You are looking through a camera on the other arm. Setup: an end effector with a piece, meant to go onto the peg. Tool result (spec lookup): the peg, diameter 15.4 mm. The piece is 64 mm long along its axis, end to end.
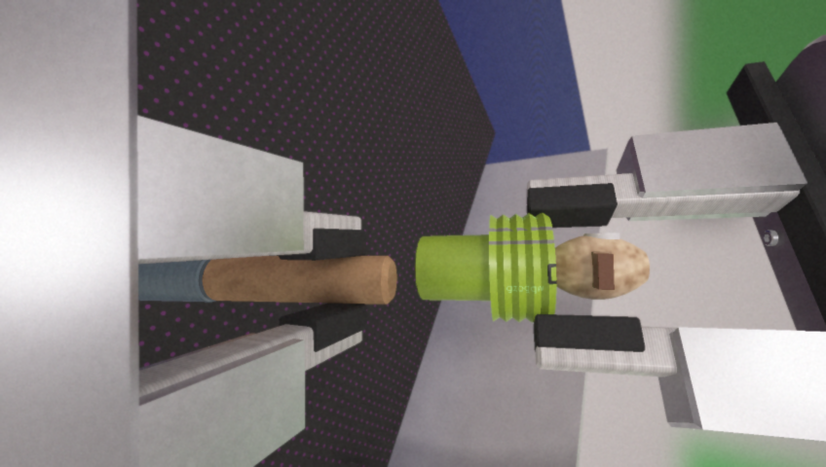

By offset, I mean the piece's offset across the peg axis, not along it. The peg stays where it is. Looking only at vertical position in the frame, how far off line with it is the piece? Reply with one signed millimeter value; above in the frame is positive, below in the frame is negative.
+3.9 mm
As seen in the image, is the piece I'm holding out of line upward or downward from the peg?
upward
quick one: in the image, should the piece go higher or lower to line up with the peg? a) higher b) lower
b
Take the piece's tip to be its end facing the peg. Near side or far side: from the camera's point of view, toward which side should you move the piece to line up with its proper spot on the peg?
Near side
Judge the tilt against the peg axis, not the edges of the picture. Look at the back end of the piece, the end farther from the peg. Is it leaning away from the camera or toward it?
Toward it
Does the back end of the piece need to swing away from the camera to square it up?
Yes
